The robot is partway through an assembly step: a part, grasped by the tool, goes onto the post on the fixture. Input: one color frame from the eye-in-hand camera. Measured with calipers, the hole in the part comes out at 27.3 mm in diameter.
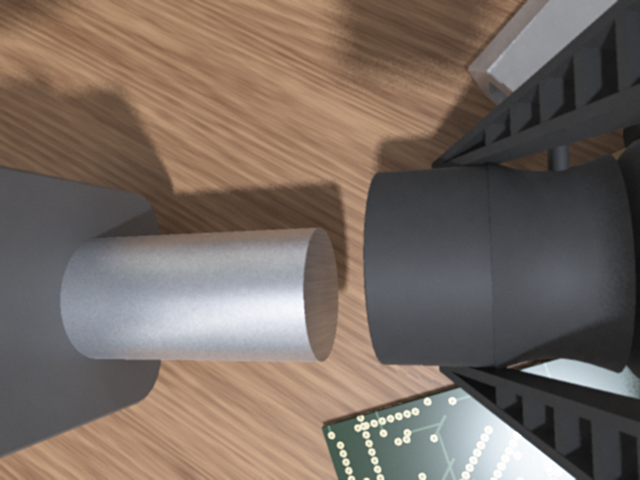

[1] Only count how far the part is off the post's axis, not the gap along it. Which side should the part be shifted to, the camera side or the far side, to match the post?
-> The camera side, 2.3 mm.
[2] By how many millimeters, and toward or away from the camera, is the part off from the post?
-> 2.3 mm away from the camera.
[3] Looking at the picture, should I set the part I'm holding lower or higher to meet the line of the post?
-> lower
